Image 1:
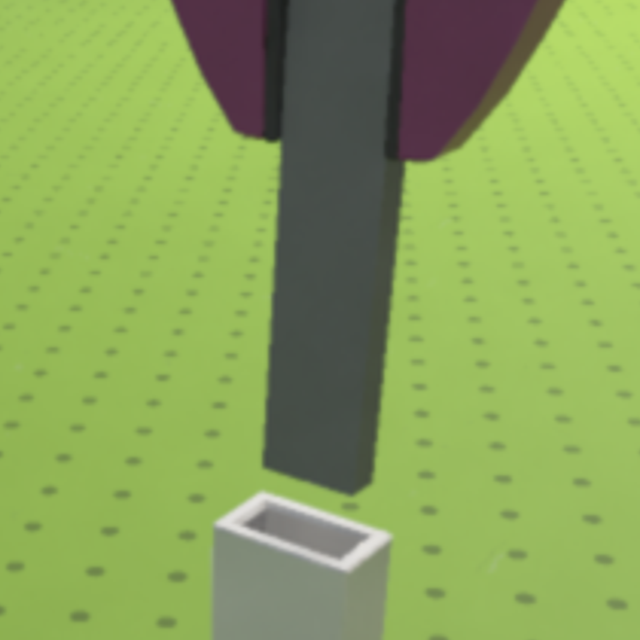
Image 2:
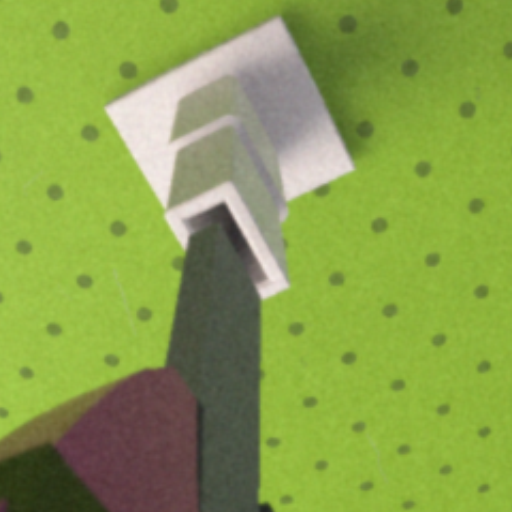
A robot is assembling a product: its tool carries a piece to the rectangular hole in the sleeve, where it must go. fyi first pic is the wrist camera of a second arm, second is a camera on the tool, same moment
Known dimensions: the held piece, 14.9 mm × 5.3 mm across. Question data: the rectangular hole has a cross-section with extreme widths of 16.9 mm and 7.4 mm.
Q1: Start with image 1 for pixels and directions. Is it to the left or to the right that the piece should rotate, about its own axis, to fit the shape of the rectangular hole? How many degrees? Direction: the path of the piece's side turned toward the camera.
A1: 0 degrees

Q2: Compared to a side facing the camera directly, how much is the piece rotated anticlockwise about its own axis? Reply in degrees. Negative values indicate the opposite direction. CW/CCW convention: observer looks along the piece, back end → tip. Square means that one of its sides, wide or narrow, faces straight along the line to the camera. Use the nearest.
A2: -30

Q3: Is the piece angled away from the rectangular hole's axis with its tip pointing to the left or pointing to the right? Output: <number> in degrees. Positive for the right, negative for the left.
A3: -1

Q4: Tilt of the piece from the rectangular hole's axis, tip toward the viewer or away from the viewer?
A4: toward

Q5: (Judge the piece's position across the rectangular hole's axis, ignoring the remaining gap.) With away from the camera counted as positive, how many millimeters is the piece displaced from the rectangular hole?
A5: -2 mm
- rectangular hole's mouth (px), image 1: [301, 528]
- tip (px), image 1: [316, 477]
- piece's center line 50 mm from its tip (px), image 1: [346, 108]
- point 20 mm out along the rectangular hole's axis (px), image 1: [307, 402]
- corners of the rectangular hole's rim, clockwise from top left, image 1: [238, 522], [266, 502], [365, 535], [338, 557]
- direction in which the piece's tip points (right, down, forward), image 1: [0.01, 0.88, 0.48]
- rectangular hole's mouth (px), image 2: [228, 251]
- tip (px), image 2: [225, 265]
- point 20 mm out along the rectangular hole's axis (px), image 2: [229, 312]
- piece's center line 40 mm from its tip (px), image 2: [211, 433]
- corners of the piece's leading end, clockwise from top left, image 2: [188, 234], [218, 220], [260, 294], [231, 306]
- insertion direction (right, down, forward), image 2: [0.04, -0.41, 0.91]
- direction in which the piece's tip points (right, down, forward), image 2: [0.08, -0.42, 0.90]
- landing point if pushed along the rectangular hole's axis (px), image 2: [225, 239]
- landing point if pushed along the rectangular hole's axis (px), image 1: [313, 535]

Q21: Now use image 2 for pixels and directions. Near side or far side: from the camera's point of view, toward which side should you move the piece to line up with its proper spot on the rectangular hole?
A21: Far side

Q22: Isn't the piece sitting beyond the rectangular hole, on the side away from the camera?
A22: No

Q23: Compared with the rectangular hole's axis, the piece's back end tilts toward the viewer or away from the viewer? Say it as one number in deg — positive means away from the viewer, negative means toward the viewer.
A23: 1
